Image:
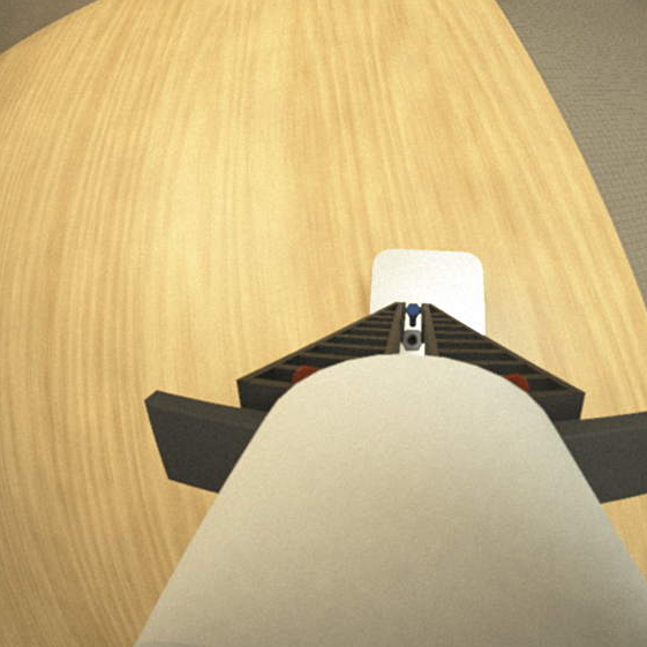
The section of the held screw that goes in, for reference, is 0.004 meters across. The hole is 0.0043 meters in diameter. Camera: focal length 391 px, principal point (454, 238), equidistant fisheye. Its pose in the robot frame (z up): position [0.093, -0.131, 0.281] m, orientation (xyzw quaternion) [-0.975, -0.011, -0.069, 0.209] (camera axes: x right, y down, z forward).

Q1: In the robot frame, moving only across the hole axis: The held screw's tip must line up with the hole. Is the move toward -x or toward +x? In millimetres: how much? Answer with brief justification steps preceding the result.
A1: Move to the right ≈ 0.5 mm, along [1.00, -0.01, 0.00]
Move toward the bottom of the picture ≈ 5.4 mm, along [-0.01, -1.00, 0.00]
x: 0.5 × 1.0 + 5.4 × -0.01 = 0.4 mm
Final answer: 0.4 mm +x
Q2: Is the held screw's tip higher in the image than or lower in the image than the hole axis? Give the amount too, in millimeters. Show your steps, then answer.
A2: Leading end at (412, 324), hole at (412, 339)
Gap along the axis ≈ 13.8 mm
Pushed straight in, it lands at (411, 329)
Its miss has a component of 10.3 px toward the top of the picture
Scale that way ≈ 1.9 px/mm
Offset = 10.3 / 1.9 = 5.4 mm
Final answer: 5.4 mm higher
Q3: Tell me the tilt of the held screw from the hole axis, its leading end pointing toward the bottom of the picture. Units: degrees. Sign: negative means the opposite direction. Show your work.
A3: Leading end at (412, 324)
10 mm back along its center line: (413, 316)
If it were straight, that would be at (413, 319)
The difference has a component of 3.0 px toward the top of the picture
At about 2.12 px/mm, that's 3.0 / 2.12 = 1.4 mm
Its back end leans asin(1.4 / 10) = 8° that way, so its leading end points toward the bottom of the picture
Final answer: 8
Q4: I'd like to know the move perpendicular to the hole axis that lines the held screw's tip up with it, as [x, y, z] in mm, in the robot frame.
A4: [0.4, -5.4, 0.0]
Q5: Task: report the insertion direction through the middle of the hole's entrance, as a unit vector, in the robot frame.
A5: [0.00, 0.00, -1.00]
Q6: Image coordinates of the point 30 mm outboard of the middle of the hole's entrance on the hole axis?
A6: (414, 328)
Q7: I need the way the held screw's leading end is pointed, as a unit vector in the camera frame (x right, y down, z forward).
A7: [-0.11, 0.53, 0.84]
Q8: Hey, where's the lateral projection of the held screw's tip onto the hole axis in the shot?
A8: (413, 335)
